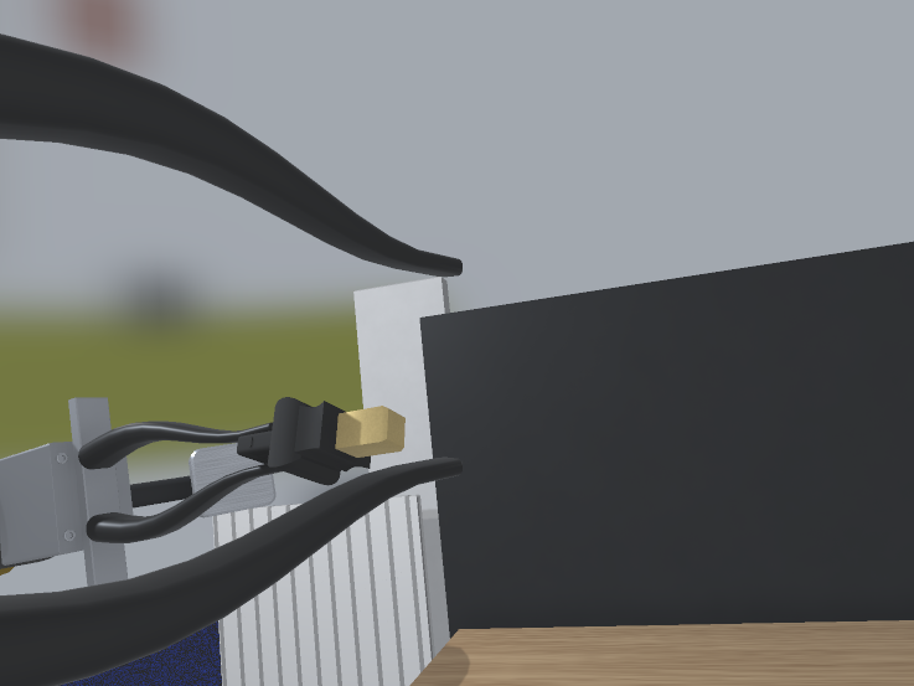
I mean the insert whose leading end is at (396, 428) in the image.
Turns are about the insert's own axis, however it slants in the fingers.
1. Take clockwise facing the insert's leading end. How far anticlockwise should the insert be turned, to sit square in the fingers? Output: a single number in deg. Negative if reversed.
18
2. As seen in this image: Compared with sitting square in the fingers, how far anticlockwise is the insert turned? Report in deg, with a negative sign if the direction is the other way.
-18
